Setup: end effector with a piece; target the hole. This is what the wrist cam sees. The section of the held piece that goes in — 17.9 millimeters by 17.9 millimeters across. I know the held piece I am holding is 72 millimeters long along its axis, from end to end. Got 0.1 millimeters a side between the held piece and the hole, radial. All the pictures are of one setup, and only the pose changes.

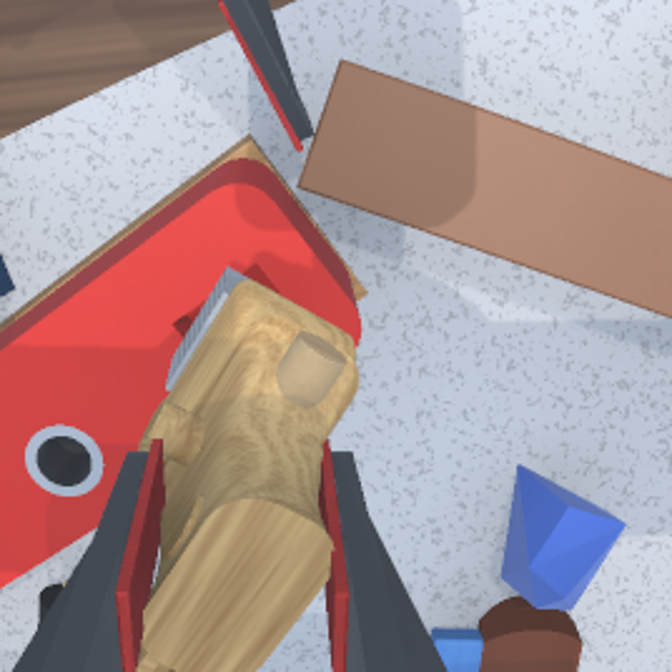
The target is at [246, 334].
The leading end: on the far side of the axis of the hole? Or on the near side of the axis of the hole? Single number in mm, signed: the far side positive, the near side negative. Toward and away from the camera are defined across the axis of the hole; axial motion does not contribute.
-2.3

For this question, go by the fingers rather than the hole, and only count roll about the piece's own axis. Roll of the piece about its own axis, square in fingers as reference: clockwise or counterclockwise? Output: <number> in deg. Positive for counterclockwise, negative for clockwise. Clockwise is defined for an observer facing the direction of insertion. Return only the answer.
-30.8

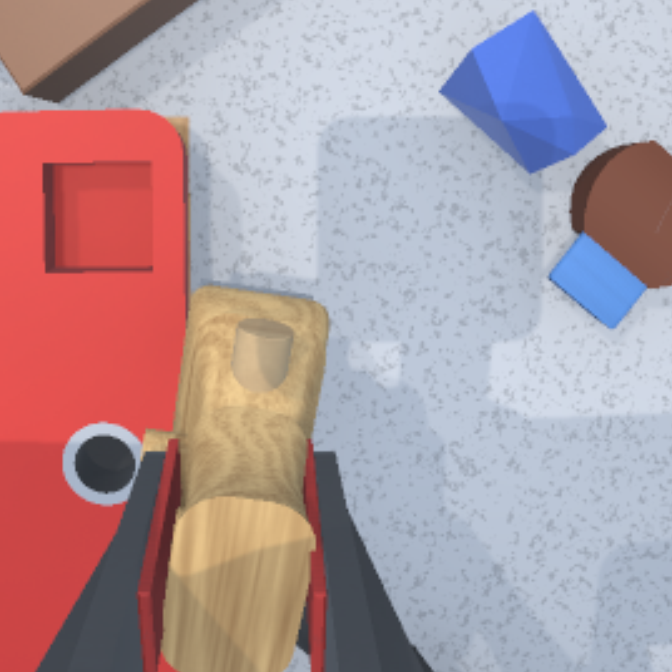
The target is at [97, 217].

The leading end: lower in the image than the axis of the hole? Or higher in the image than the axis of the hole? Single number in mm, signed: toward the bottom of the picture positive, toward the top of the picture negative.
19.4

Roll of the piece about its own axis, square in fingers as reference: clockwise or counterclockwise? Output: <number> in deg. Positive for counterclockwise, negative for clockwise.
-9.0

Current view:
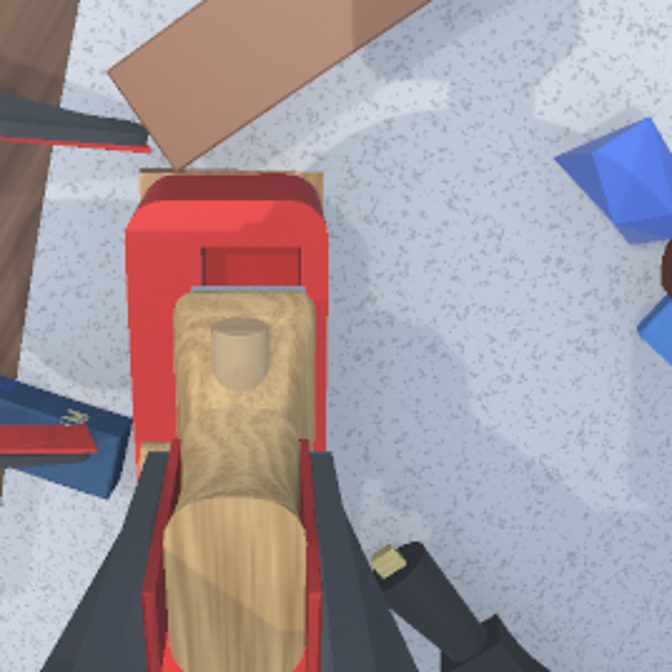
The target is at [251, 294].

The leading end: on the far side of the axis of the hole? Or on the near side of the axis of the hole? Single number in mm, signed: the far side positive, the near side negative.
0.0

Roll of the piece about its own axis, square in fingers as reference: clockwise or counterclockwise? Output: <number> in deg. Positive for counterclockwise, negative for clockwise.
0.0

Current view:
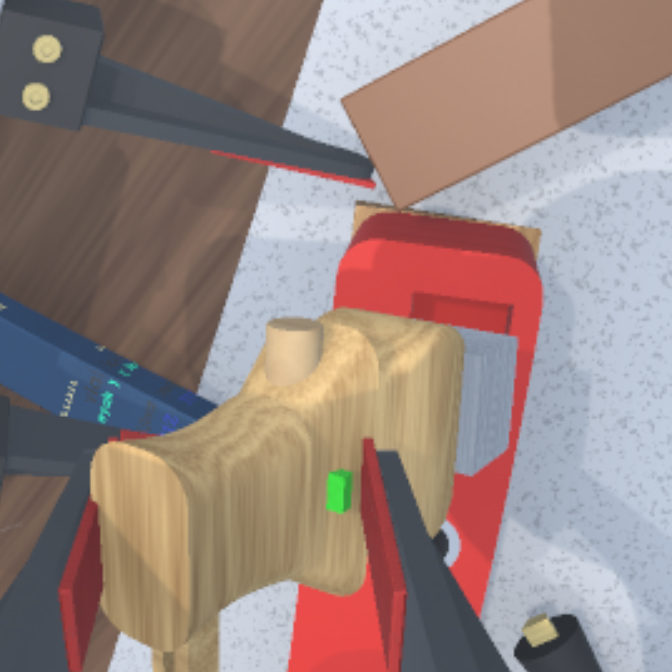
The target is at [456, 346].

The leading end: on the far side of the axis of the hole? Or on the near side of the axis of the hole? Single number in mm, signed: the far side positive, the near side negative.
-2.2

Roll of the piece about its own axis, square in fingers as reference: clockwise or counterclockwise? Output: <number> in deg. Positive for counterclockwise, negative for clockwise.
-2.1

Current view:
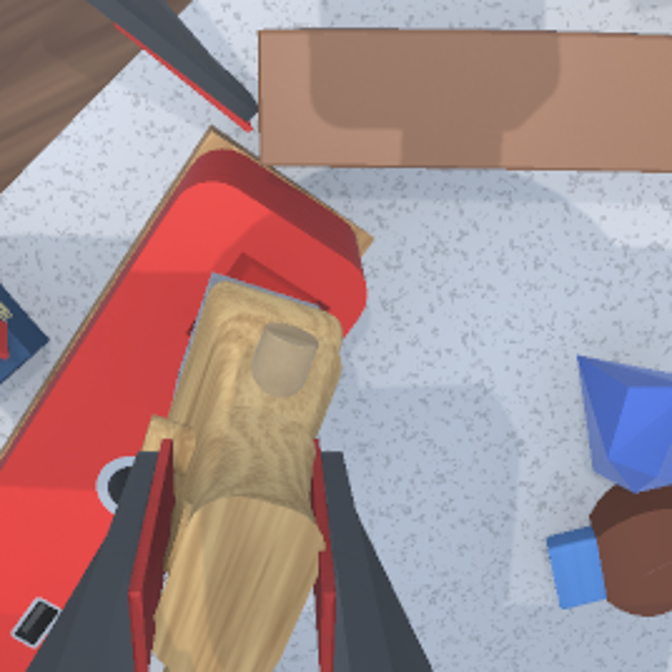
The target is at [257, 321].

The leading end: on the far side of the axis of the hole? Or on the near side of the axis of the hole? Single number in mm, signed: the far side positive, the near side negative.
-1.0

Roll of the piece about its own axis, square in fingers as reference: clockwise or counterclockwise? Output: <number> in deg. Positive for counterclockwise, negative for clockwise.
-18.7

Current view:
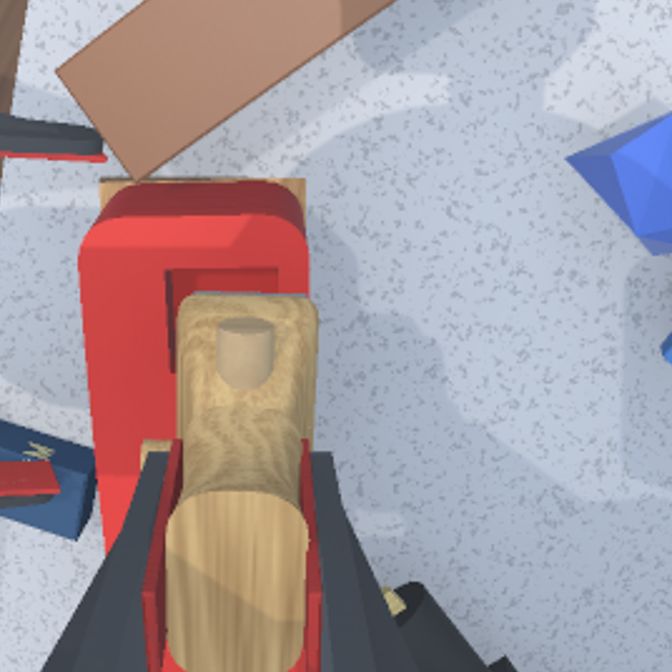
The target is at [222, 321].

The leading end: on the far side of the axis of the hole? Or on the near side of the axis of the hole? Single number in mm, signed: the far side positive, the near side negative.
3.3

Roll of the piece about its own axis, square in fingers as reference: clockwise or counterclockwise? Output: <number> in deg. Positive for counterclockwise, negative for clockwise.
-2.0

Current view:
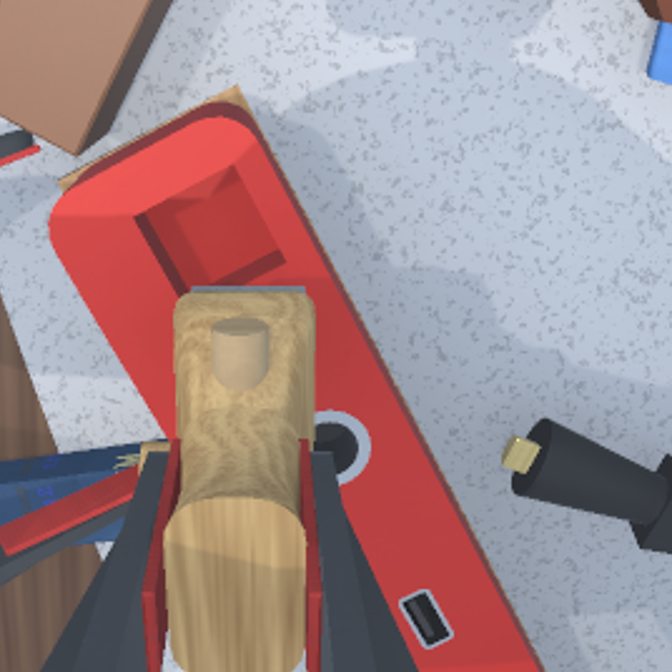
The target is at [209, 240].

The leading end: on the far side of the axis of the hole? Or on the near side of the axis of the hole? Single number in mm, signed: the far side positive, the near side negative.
15.8

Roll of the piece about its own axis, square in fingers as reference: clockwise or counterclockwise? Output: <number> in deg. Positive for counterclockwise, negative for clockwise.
0.0

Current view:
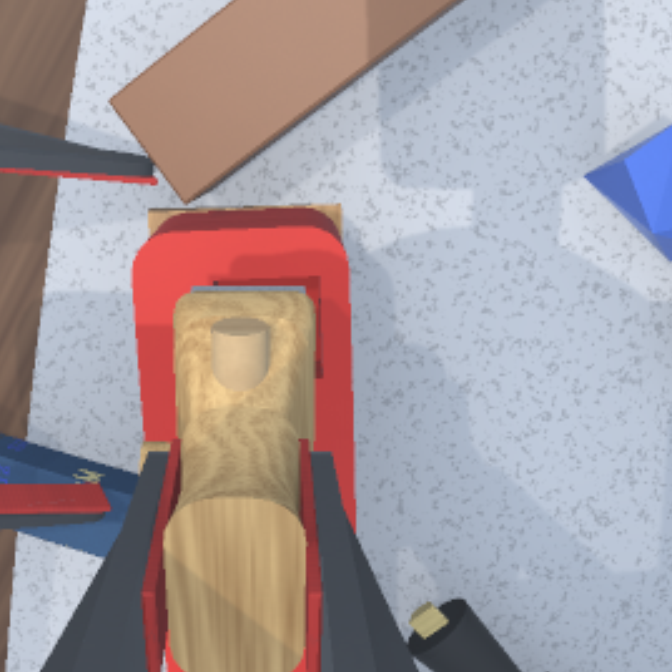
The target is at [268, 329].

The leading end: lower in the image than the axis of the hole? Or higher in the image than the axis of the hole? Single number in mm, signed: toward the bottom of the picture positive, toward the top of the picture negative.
-1.2

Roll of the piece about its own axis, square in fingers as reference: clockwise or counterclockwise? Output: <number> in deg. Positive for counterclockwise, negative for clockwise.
0.0
